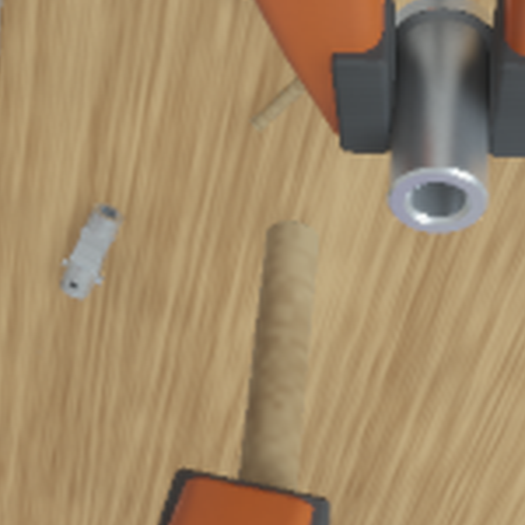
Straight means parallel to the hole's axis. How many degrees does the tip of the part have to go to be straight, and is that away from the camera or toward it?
1.8°, away from the camera

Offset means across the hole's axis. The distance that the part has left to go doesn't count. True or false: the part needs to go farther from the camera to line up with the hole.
False

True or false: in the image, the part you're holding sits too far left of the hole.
True

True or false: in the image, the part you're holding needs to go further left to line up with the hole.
False
